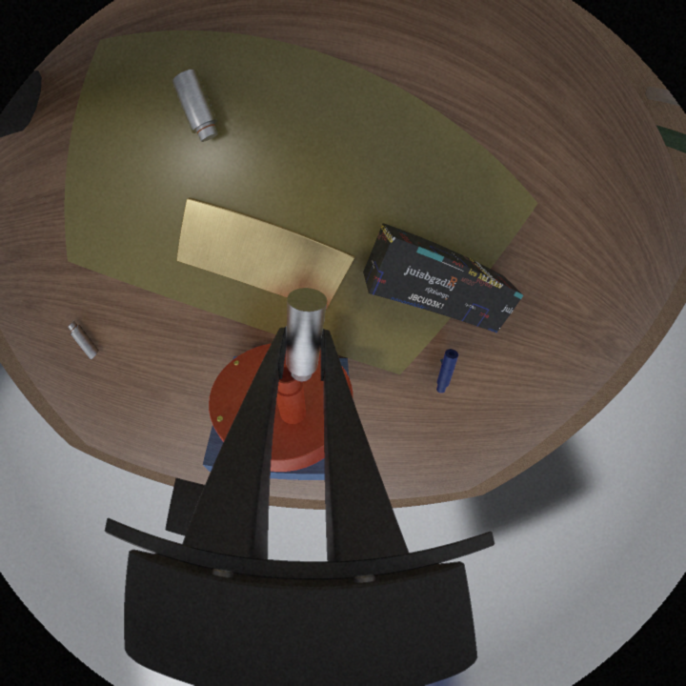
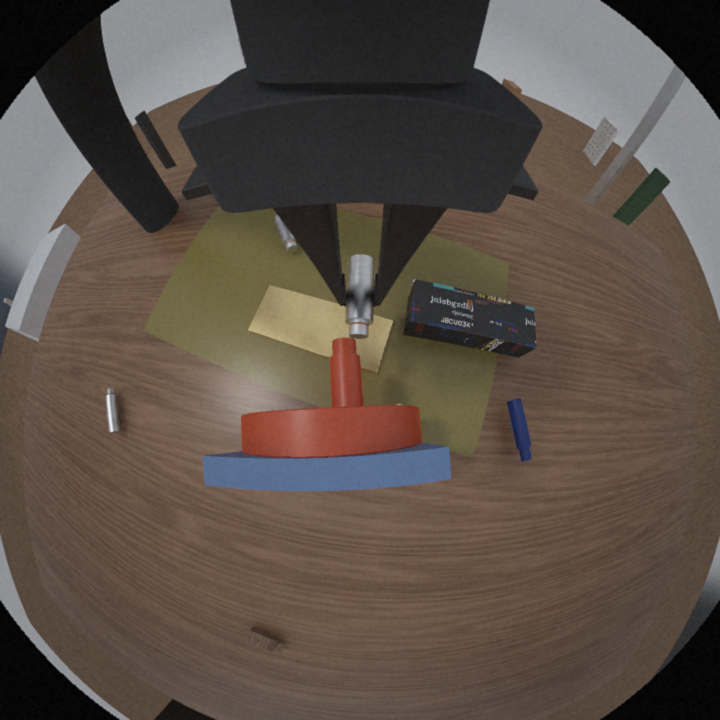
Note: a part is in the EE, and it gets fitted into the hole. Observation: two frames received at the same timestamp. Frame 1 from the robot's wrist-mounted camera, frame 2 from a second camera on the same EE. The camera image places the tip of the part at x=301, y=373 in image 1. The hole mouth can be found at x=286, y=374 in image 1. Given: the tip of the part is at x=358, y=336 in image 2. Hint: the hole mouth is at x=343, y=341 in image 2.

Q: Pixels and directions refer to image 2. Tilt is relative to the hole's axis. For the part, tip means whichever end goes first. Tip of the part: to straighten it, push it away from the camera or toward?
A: Toward

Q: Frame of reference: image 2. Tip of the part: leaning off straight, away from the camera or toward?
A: Away

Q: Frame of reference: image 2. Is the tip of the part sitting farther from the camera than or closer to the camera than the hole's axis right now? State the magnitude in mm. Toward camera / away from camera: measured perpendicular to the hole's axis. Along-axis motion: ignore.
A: 1 mm closer

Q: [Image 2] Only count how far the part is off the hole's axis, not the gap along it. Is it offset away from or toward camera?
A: Toward

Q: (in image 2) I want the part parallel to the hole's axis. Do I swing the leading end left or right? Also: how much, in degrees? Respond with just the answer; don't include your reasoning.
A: 6° right

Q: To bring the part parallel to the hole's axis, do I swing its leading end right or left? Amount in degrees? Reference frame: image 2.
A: 6° right
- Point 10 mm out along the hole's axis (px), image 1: x=284, y=363
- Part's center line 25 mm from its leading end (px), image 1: x=303, y=345
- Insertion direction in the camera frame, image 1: [-0.06, 0.75, 0.66]
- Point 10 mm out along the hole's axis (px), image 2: x=343, y=327
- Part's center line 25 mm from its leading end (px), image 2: x=359, y=300
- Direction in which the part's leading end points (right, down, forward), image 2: [-0.03, 0.98, -0.19]
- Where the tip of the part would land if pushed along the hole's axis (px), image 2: x=358, y=339
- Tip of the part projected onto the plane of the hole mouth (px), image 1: x=301, y=375

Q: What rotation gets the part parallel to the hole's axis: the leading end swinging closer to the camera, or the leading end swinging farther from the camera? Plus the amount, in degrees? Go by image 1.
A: 5° closer

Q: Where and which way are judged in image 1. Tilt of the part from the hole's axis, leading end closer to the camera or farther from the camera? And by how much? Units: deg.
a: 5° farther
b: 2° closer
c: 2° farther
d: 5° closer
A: a

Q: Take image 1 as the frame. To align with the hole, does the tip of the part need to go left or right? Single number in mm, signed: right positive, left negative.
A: -9

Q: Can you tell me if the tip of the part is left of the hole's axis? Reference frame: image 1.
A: No

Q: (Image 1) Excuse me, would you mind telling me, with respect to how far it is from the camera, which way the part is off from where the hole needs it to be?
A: Too near the camera

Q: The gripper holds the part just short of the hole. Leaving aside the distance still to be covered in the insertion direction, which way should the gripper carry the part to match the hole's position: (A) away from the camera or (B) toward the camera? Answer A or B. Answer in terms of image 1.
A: A
